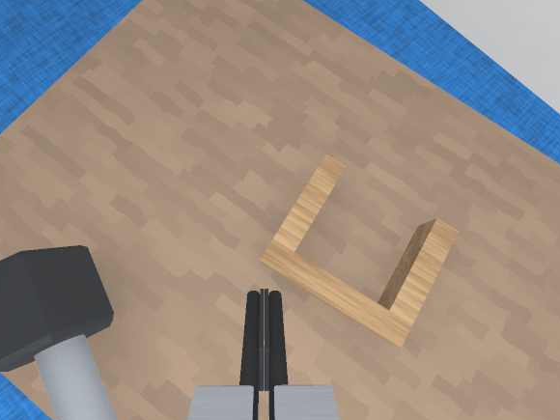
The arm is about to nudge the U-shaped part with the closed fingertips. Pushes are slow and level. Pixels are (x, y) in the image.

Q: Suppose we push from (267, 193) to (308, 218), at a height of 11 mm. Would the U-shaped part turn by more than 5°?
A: No
